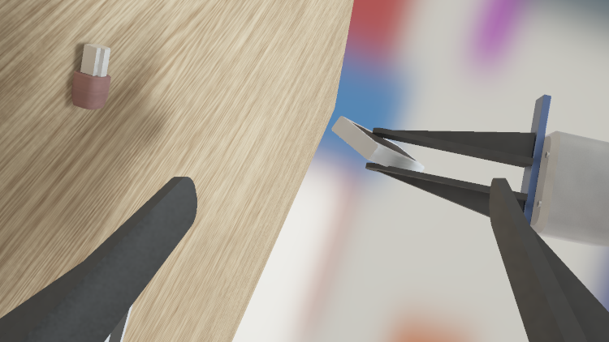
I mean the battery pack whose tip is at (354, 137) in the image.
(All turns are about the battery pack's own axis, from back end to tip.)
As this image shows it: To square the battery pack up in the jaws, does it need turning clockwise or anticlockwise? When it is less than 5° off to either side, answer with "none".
Anticlockwise
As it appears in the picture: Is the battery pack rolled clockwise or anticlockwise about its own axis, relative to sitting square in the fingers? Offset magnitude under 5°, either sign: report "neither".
Clockwise
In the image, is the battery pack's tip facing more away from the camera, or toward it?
Toward
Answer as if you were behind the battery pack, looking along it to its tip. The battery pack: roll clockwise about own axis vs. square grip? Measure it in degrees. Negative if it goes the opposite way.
-29.4
